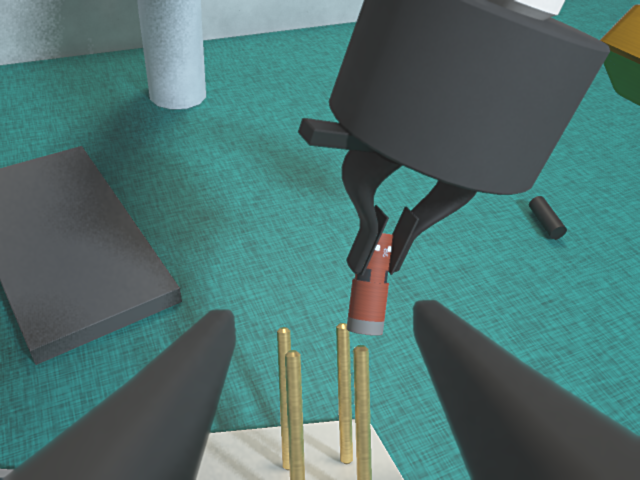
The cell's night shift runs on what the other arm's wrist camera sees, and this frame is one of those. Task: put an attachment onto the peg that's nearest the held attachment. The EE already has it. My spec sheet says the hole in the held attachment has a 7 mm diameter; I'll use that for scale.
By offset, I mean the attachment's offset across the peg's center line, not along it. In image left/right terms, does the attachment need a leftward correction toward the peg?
Yes
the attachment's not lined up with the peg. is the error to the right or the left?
to the right
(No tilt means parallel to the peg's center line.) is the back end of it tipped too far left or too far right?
right
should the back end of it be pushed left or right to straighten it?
left
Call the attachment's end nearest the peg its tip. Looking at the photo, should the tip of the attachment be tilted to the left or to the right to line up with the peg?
To the right.
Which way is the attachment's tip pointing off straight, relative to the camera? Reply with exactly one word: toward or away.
toward
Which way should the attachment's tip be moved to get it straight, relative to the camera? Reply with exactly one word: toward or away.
away
